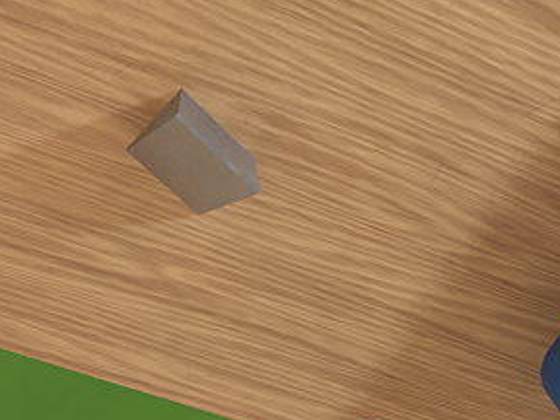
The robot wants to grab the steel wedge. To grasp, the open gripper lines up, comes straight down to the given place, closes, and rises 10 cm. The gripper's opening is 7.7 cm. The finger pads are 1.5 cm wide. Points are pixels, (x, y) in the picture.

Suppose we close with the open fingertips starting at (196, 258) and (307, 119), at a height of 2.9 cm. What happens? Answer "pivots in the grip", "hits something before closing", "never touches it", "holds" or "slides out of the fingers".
pivots in the grip
